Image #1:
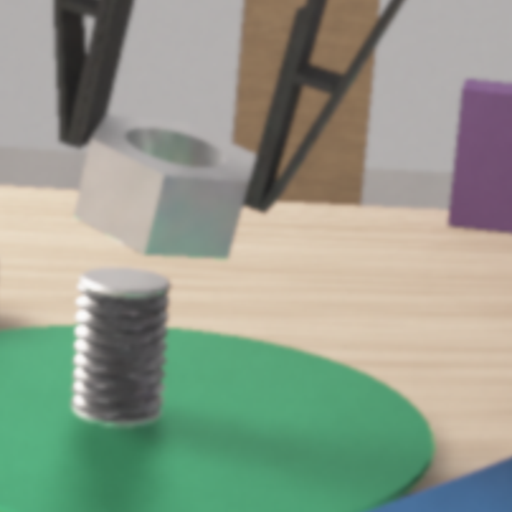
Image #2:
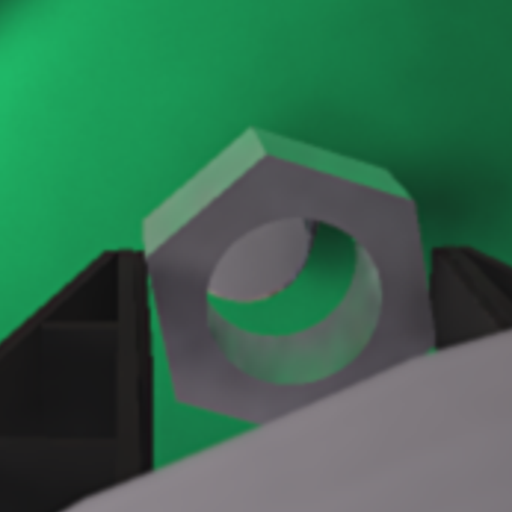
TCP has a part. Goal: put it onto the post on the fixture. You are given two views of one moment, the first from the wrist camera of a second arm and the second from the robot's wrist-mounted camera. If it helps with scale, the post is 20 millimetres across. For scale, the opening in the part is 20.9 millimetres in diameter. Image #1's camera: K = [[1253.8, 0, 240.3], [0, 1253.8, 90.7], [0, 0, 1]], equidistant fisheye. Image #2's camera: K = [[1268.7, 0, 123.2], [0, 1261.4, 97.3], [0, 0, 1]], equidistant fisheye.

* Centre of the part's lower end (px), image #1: [156, 223]
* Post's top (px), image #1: [125, 278]
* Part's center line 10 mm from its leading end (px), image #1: [167, 178]
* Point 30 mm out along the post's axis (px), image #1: [135, 137]
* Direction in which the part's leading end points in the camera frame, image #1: [-0.25, 0.93, 0.25]
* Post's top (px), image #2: [241, 236]
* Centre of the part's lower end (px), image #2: [277, 261]
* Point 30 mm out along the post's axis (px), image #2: [213, 279]
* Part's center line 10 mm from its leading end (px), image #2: [287, 285]
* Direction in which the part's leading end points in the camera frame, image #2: [0.00, -0.16, 0.99]
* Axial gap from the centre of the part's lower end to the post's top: 13 mm
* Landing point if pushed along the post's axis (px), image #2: [285, 244]
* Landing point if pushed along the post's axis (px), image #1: [152, 283]

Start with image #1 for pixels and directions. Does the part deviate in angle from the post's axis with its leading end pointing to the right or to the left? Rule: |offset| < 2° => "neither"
Left

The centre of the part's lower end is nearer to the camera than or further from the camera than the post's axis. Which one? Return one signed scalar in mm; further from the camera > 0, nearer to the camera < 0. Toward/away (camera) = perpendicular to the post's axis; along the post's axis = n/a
-3

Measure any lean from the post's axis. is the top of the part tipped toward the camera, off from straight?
yes

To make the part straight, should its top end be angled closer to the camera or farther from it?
It should be angled farther from the camera.

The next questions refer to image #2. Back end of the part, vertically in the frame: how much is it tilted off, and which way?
6°, down

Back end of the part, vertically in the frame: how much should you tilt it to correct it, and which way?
6°, up
